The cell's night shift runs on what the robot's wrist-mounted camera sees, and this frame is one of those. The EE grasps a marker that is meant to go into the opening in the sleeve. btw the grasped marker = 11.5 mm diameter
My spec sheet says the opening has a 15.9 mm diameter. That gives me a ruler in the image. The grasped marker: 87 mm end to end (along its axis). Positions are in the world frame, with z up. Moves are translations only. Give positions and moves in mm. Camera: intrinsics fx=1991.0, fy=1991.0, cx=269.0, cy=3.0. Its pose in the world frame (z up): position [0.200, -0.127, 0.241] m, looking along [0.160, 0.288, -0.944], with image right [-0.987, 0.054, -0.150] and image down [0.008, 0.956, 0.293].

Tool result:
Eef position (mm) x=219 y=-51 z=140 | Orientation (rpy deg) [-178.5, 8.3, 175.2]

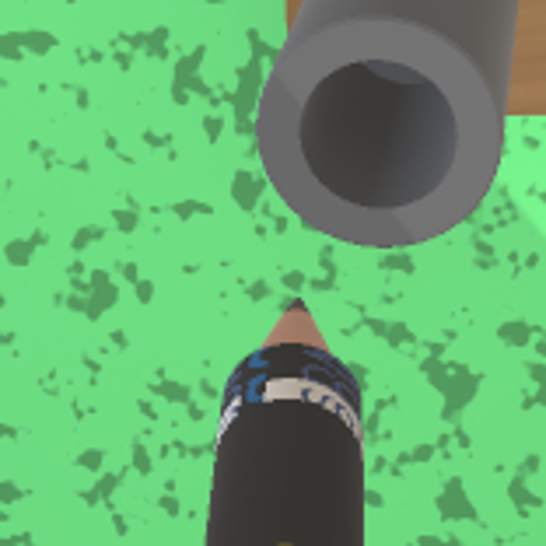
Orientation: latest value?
[-178.5, 8.3, 175.2]

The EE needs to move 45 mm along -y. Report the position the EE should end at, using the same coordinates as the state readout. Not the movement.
x=219 y=-96 z=140
